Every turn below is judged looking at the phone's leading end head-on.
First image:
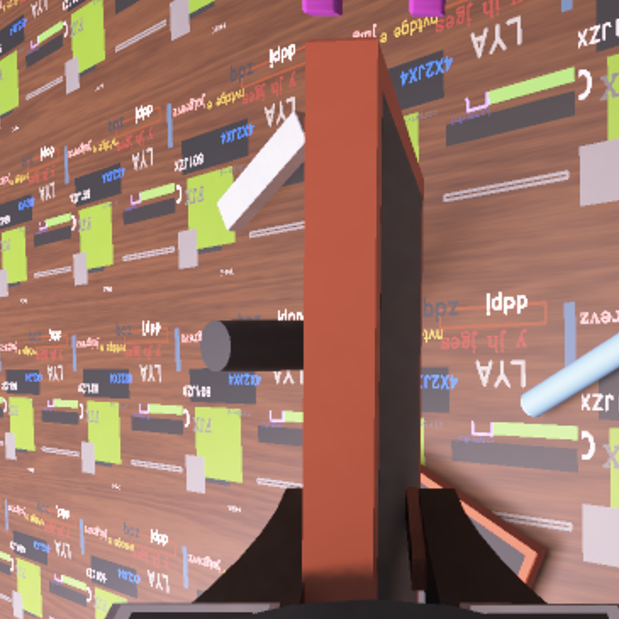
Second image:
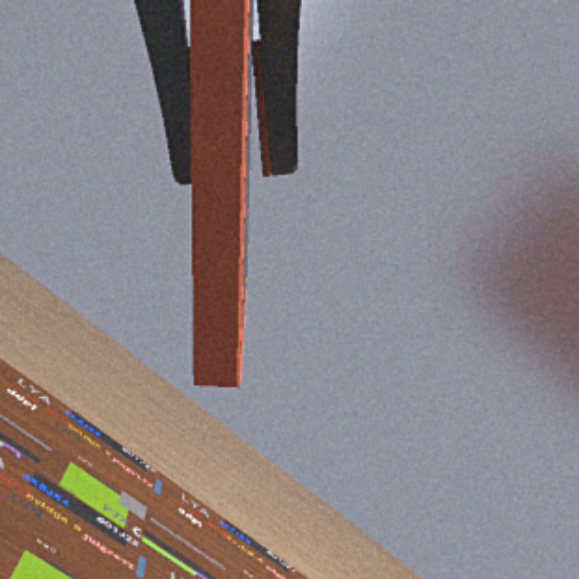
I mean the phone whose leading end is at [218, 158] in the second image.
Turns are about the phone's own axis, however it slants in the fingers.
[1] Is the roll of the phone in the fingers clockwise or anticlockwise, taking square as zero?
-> clockwise
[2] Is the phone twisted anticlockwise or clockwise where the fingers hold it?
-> clockwise
